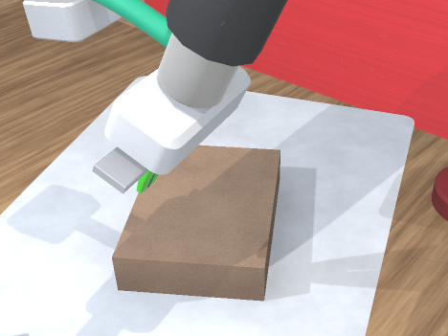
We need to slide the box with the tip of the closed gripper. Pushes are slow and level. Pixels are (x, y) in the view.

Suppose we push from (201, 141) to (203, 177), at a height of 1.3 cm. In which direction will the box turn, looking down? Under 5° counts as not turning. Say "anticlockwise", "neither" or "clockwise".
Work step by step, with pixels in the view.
In the view, it goes mostly down.
The center of mass is at (206, 214).
The push's line passes through the center of mass.
Pushing down, through the center of mass, slides it with almost no turn.
Answer: neither
